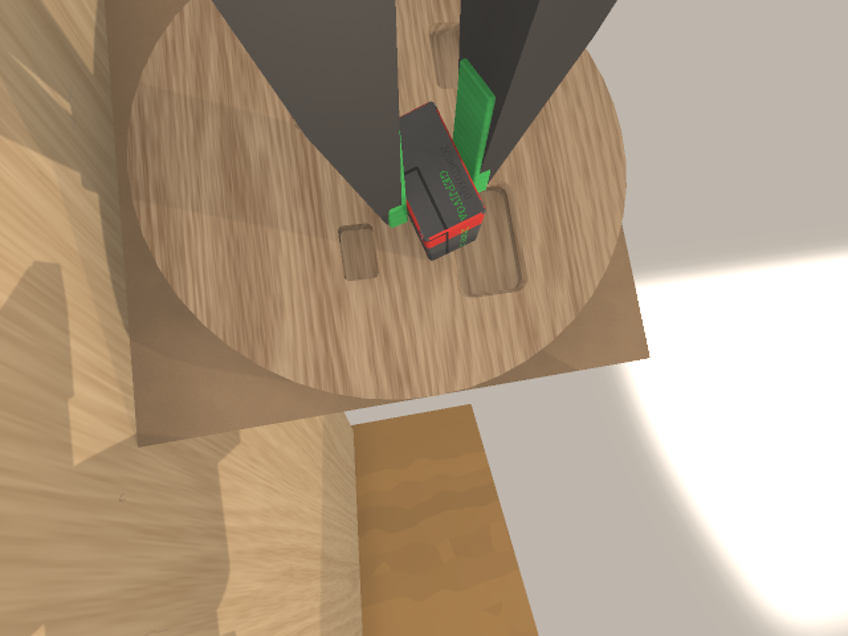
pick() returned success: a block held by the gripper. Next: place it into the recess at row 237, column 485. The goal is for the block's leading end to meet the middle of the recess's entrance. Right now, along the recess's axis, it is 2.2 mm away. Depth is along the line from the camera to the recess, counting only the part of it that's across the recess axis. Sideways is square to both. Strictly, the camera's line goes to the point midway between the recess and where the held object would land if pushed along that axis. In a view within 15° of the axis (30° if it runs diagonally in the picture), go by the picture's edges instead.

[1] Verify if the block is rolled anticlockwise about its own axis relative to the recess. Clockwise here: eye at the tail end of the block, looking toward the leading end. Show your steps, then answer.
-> Across its leading end, its midline runs from (411, 218) to (455, 197)
Matched to the recess, that would run from (409, 212) to (457, 203)
So it's rolled about 16° anticlockwise
=> yes
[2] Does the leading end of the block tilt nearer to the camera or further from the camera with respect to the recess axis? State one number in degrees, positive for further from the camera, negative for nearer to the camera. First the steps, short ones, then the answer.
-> Leading end at (433, 207)
30 mm back along its center line: (429, 175)
If it were straight, that would be at (444, 168)
The difference has a component of 12.6 px nearer to the camera
At about 2.72 px/mm, that's 12.6 / 2.72 = 4.6 mm
Its tail end leans asin(4.6 / 30) = 9° that way, so its leading end points further from the camera
=> 9
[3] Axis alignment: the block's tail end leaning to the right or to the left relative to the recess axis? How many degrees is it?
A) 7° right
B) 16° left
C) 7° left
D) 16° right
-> C
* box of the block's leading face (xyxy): [392, 155, 475, 260]
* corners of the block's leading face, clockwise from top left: (392, 177), (435, 155), (475, 238), (431, 260)
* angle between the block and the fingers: 18°
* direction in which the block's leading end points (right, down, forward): [0.07, 0.02, 1.00]
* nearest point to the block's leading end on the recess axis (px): (486, 235)
